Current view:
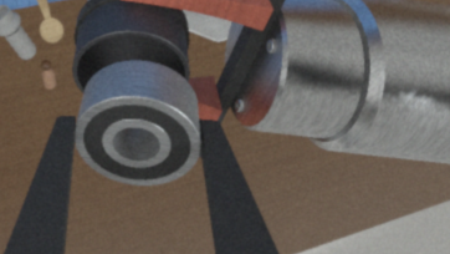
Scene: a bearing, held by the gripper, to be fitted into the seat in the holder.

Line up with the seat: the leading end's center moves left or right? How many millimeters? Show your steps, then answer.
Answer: Leading end at (139, 105), seat at (130, 75)
Gap along the axis ≈ 12.9 mm
Pushed straight in, it lands at (139, 76)
Its miss has a component of 9.2 px right
Scale that way ≈ 2.77 px/mm
Offset = 9.2 / 2.77 = 3.3 mm
Final answer: 3.3 mm left
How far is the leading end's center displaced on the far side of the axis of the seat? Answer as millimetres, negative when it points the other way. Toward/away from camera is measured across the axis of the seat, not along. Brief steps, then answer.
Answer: Leading end at (139, 105), seat at (130, 75)
Gap along the axis ≈ 12.9 mm
Pushed straight in, it lands at (139, 76)
Its miss has a component of 1.0 px away from the camera
Scale that way ≈ 1.9 px/mm
Offset = 1.0 / 1.9 = 0.5 mm
Final answer: 0.5
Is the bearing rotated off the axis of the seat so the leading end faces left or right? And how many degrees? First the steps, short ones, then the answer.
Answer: Leading end at (139, 105)
10 mm back along its center line: (137, 128)
If it were straight, that would be at (139, 131)
The difference has a component of 2.0 px left
At about 3.16 px/mm, that's 2.0 / 3.16 = 0.6 mm
Its rear end leans asin(0.6 / 10) = 3° that way, so its leading end points right
Final answer: 3° right
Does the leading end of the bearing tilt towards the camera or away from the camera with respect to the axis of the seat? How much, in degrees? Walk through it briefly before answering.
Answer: If it were straight, the bearing would be seen about 52° from end-on
It's seen about 45° from end-on
Its rear end leans 52 - 45 = 7° towards the camera, so its leading end points away from the camera
Final answer: 7° away
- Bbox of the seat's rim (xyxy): [76, 35, 185, 109]
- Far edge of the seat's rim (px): (130, 109)
